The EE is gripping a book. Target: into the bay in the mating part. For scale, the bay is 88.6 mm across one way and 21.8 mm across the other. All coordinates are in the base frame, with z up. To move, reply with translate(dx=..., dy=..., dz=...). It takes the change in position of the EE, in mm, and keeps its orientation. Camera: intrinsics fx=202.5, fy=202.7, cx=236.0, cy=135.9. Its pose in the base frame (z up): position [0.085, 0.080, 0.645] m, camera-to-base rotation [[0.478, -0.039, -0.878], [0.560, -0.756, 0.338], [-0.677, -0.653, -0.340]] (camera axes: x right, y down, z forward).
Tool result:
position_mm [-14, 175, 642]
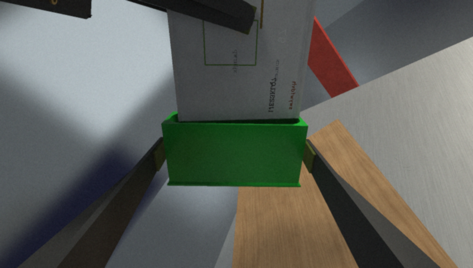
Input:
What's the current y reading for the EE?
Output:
175 mm
